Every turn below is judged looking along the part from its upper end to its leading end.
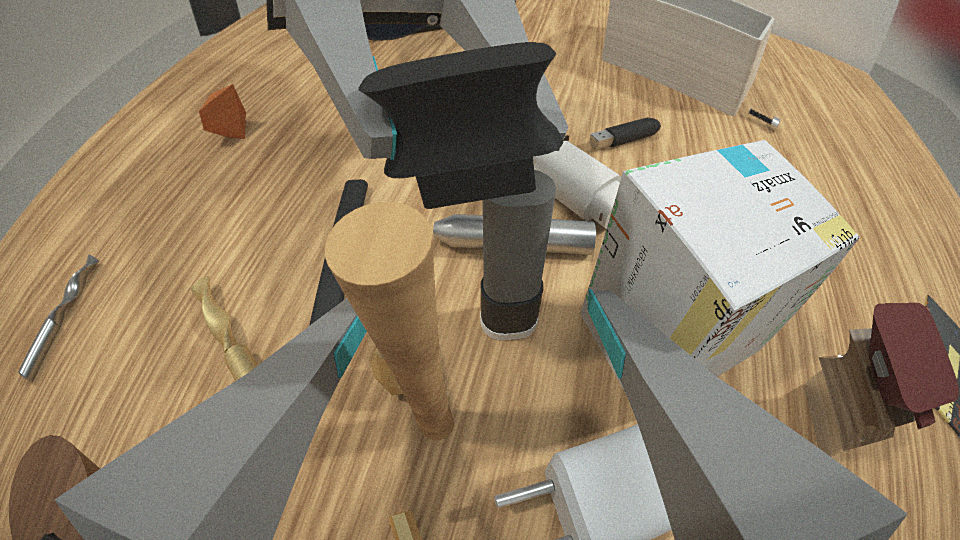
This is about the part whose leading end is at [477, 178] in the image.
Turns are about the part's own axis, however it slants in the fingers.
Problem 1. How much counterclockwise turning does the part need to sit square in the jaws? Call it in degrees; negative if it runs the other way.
17

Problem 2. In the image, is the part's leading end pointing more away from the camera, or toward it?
away
